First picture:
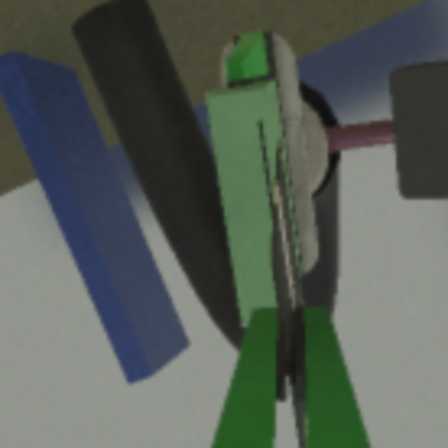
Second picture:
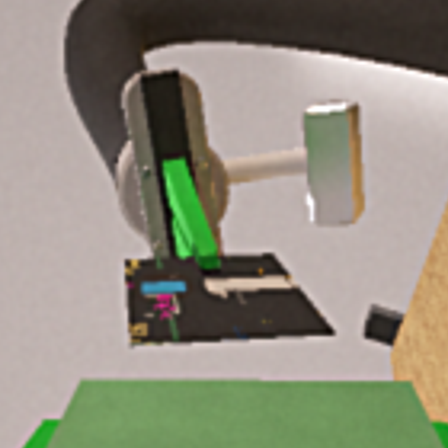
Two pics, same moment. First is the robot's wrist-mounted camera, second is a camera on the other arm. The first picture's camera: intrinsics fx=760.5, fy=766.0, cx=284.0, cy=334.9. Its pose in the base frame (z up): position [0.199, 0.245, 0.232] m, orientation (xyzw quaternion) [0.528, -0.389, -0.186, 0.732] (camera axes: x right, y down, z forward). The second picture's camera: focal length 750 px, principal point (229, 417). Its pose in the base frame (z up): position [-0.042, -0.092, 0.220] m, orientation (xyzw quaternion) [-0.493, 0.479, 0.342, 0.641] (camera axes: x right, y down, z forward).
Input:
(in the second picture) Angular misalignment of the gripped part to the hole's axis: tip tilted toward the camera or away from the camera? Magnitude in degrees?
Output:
0.4° toward
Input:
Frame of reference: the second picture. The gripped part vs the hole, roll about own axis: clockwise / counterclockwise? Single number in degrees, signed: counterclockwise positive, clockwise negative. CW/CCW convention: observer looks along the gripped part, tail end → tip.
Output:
-0.1
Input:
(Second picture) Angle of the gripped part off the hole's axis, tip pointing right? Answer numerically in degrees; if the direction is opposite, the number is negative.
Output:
9.4
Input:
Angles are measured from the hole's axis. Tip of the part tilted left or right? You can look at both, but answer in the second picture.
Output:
Right
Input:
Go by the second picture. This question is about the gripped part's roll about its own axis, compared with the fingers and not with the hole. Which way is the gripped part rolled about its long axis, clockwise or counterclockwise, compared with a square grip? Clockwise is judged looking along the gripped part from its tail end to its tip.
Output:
counterclockwise
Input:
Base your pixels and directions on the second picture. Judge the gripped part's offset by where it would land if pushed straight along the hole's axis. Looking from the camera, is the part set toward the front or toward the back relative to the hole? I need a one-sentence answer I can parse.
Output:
It is set toward the front.
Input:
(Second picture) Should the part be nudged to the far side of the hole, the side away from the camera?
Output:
Yes
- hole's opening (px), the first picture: (271, 207)
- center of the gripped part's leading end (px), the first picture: (291, 229)
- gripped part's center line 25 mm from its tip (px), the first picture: (291, 262)
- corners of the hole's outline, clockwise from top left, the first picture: (258, 124), (262, 123), (284, 284), (281, 284)
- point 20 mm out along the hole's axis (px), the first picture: (269, 218)
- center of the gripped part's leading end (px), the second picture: (234, 339)
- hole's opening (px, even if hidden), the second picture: (249, 393)
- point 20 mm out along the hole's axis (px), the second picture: (249, 361)
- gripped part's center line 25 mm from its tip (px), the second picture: (221, 309)
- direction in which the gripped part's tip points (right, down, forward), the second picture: [0.14, 0.44, -0.89]
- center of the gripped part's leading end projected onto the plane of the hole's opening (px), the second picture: (233, 370)
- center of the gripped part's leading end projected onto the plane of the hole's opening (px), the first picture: (292, 216)
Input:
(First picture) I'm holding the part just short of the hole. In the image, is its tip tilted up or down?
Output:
Up
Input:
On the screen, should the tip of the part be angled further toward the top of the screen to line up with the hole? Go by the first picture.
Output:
No
